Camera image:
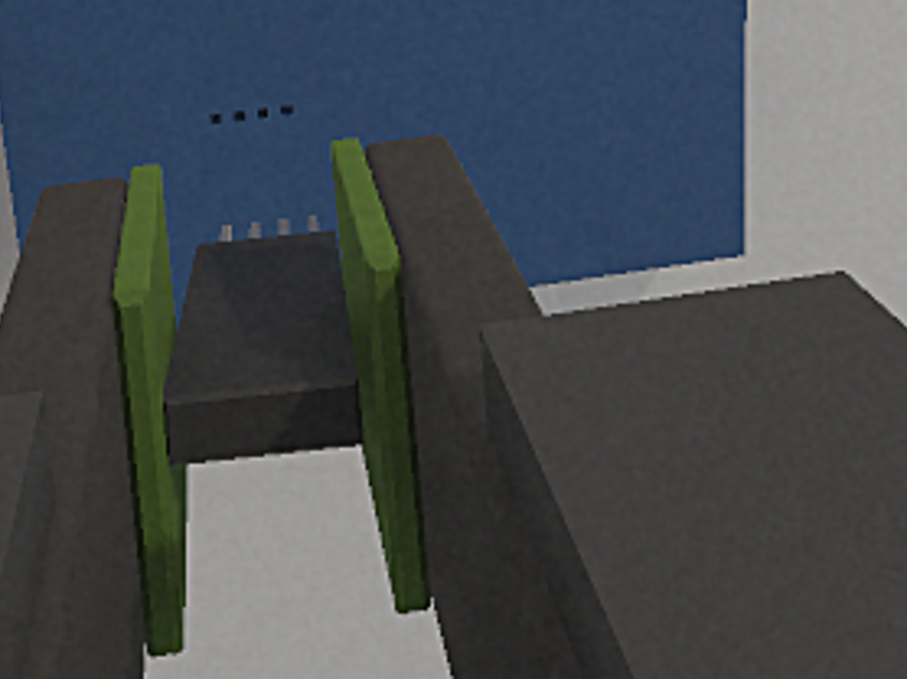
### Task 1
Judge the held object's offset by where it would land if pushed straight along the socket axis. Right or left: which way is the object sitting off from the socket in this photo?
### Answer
right
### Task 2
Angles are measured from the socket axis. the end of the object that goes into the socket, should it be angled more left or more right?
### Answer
left
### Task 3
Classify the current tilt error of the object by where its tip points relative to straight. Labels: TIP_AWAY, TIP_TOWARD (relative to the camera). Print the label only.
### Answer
TIP_AWAY
